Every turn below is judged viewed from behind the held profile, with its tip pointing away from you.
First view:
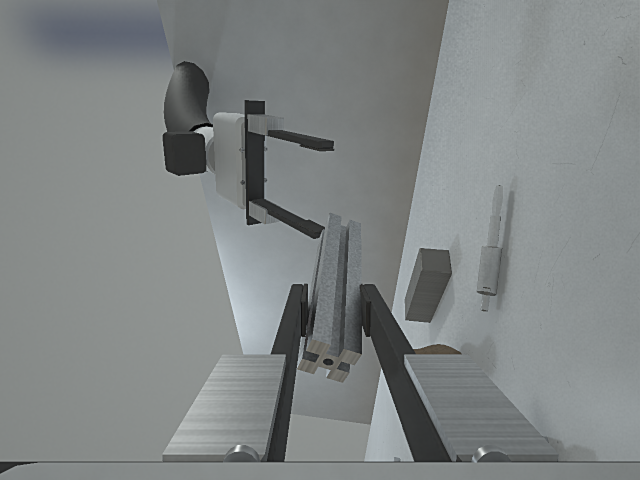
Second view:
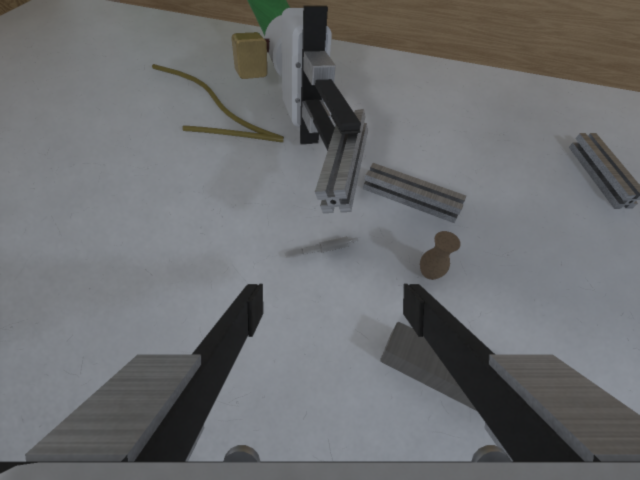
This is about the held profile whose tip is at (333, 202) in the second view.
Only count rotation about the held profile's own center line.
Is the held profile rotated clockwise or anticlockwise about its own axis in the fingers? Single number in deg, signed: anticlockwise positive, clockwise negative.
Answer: -19.1
